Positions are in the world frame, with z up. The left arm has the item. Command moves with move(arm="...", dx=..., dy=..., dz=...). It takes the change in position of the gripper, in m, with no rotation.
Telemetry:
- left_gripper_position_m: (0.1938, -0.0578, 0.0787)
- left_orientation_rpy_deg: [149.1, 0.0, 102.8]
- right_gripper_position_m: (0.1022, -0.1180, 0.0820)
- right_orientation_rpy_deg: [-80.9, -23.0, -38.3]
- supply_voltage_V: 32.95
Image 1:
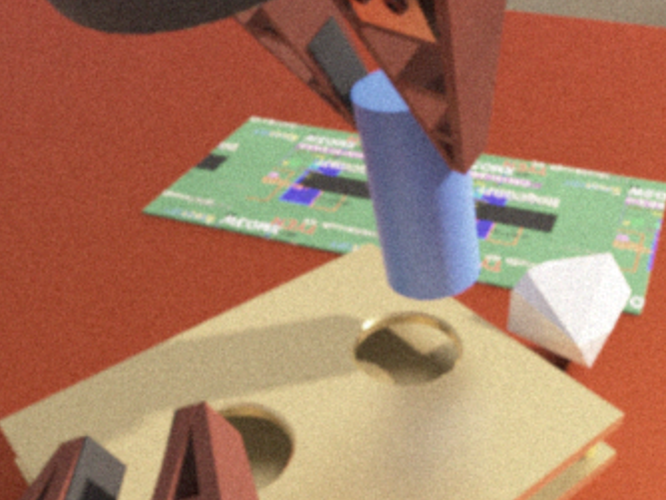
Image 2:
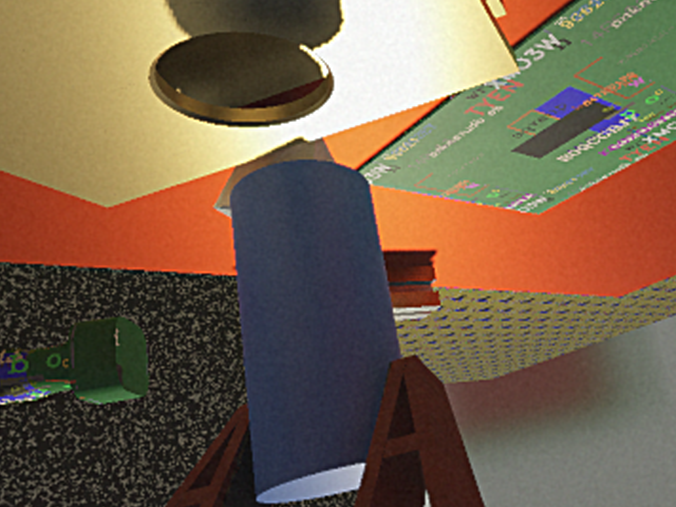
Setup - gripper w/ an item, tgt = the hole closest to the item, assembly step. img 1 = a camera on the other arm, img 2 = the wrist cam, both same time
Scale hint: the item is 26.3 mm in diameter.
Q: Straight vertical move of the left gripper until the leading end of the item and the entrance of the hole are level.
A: move(arm="left", dx=0.0000, dy=0.0000, dz=-0.0200)
